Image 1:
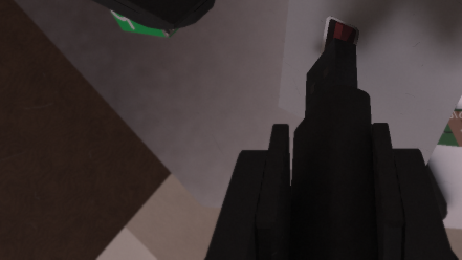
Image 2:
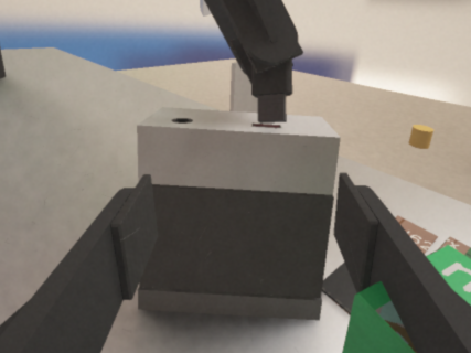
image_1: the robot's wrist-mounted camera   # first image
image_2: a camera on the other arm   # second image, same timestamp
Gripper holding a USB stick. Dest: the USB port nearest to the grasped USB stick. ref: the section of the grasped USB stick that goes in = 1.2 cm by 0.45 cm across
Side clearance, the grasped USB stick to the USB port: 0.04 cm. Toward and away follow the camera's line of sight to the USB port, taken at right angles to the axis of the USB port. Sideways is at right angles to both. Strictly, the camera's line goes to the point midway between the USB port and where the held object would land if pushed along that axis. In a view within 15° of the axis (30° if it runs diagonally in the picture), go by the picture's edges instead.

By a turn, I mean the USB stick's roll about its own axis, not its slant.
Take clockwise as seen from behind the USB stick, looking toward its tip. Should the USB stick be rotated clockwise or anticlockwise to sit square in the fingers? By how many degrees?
Anticlockwise, 27.2 degrees
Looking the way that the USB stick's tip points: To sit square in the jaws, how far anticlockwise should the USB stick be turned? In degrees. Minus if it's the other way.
27.2
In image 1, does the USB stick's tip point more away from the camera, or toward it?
Away
